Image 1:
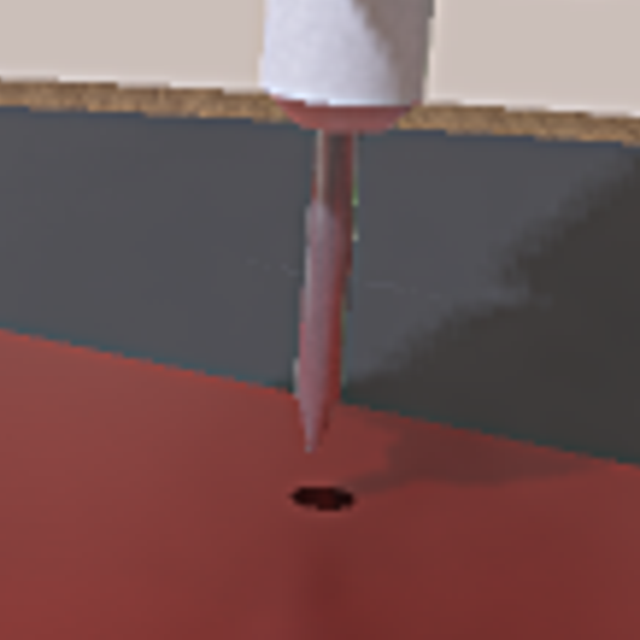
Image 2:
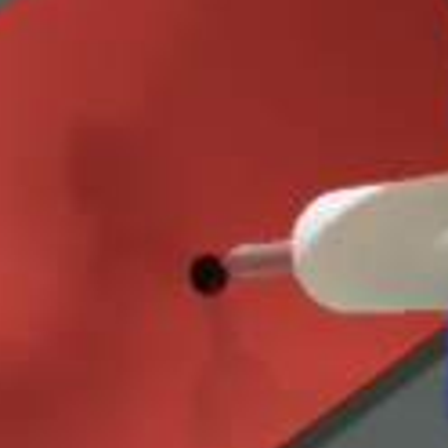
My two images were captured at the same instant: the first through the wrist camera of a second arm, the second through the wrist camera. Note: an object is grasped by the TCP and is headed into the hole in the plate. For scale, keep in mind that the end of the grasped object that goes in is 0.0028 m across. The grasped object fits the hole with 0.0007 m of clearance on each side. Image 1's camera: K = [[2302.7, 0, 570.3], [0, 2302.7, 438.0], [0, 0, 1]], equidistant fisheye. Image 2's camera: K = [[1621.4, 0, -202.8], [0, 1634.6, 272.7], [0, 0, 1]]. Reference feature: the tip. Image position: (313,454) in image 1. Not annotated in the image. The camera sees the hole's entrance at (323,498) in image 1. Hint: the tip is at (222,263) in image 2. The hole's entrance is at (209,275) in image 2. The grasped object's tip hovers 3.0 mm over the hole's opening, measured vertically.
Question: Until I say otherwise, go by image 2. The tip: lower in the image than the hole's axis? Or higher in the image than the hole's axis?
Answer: higher
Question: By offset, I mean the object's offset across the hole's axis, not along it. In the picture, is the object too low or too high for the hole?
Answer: It's too high in the picture.
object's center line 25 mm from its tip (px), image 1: (346,53)
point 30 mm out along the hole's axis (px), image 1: (362,20)
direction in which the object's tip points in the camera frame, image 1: [-0.11, 0.94, 0.32]
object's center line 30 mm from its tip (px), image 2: (395,246)
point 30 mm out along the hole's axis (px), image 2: (375,261)
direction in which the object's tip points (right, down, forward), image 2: [-0.19, 0.04, 0.98]
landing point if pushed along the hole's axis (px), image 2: (208,265)
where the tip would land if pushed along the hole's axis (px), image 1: (310,500)
